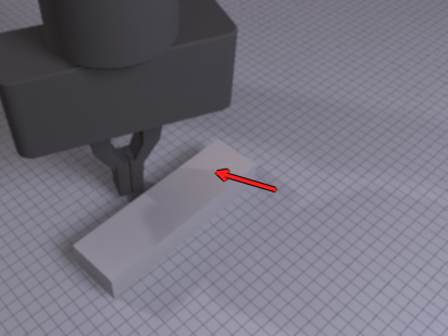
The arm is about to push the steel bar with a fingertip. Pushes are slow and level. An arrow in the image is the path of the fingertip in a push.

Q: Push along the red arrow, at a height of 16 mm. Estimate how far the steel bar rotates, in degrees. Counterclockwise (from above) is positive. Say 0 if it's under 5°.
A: 19
